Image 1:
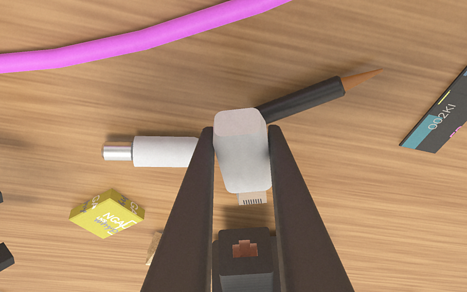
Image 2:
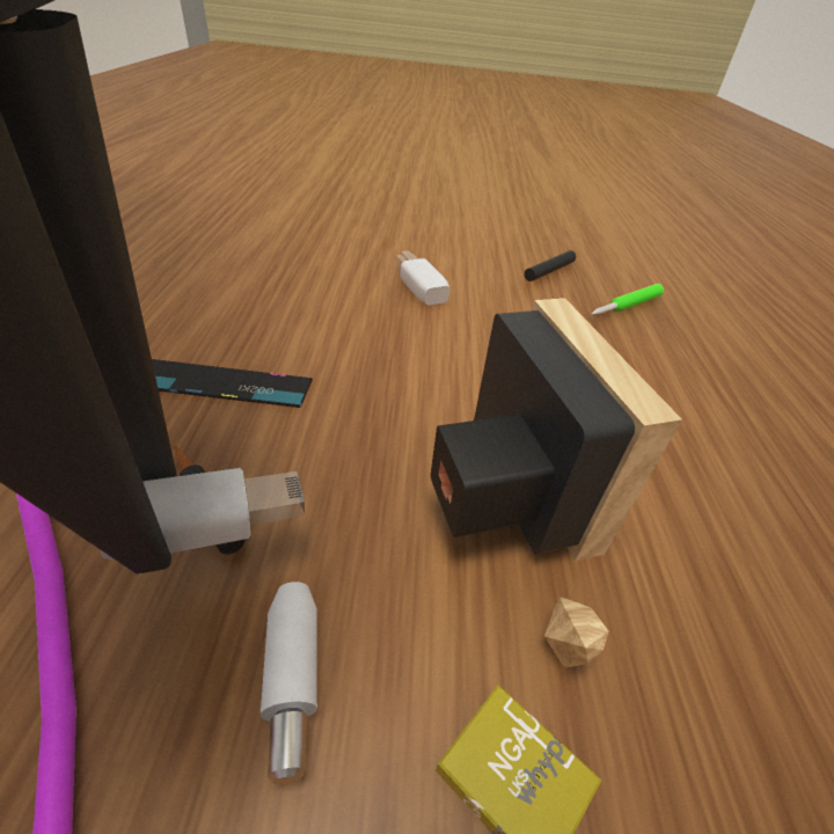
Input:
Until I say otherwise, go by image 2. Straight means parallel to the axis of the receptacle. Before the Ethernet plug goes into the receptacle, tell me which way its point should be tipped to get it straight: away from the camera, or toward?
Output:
Toward
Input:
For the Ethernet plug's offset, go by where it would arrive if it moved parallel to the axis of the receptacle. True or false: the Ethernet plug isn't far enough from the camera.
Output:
False
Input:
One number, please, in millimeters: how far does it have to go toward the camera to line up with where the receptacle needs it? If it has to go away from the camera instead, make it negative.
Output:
+3.2 mm
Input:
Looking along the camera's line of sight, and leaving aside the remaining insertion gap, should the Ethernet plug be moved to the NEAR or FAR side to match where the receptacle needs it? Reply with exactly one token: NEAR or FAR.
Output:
NEAR
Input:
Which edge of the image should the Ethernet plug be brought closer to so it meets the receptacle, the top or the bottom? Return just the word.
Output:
bottom
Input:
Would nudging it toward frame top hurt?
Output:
Yes
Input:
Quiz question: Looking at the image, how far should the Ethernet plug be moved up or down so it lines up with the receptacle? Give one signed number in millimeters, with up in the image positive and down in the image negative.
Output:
-3.7 mm
